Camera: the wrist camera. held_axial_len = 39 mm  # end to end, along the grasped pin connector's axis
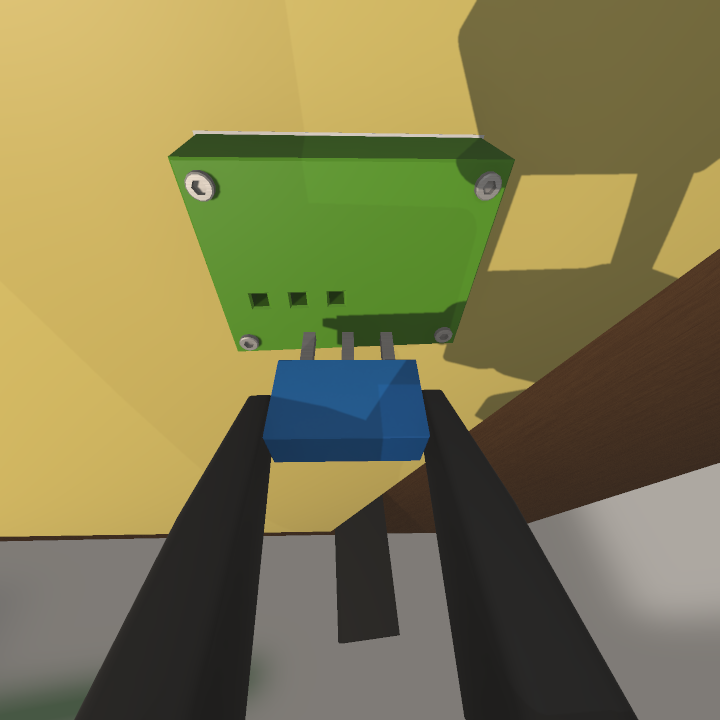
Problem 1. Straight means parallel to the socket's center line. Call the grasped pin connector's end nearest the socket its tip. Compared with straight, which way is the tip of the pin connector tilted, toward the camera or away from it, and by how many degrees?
Toward the camera, 3°
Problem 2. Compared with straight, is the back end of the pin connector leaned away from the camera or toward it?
Away from the camera
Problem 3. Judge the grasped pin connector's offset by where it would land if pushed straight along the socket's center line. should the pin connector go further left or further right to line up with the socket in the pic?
further left
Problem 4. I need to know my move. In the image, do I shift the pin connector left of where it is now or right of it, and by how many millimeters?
Left of it, 15.3 mm
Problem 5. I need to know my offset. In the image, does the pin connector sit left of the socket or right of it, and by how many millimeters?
Right of it, 15.3 mm
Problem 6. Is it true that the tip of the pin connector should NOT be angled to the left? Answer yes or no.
no
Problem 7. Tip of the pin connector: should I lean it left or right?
Left.
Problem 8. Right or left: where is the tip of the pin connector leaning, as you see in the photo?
right
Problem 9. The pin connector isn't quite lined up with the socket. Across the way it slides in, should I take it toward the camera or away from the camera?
toward
